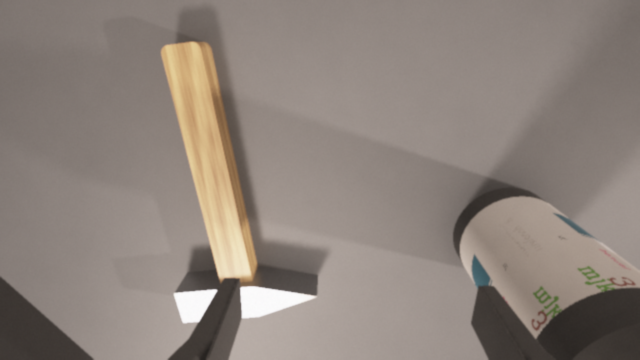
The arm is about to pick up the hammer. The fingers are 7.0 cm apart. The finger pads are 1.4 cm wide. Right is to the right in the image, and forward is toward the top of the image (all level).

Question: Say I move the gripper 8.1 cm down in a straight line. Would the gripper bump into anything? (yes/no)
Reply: no
